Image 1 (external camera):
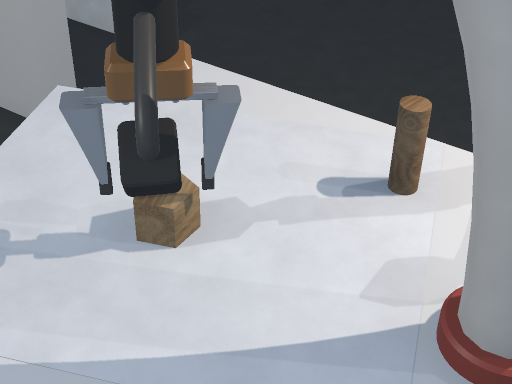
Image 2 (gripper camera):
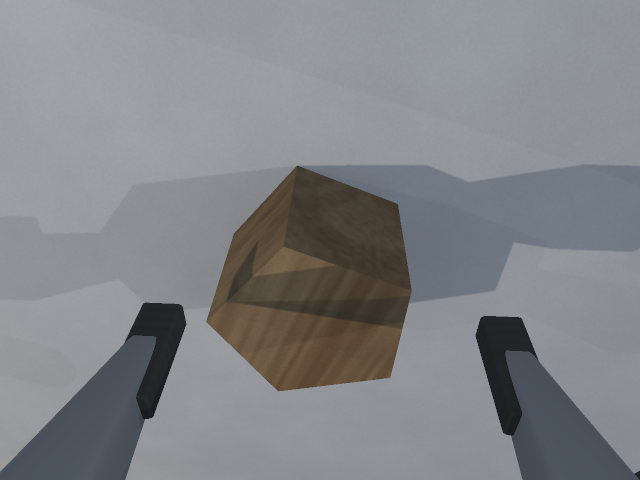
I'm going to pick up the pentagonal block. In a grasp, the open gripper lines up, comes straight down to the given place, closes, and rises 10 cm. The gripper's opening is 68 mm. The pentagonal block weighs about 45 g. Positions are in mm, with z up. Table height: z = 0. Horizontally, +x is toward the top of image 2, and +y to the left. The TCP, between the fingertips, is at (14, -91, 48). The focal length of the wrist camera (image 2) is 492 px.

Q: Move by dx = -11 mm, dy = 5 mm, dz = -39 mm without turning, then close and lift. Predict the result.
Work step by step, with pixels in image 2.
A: Open fingertips: (209, 249) and (428, 257)
Their height above the table: 9 mm
Way in: clear.
The fingers overlap it by 31 mm from their tips.
Width at the pads: 50 mm
Once gripped, the pads press on it head-on.
Weight: about 45 g
Center of mass: (317, 280), 4 mm horizontally from the middle of where it's gripped
The pads can hold that.
Answer: It's held firmly, and lifts cleanly.
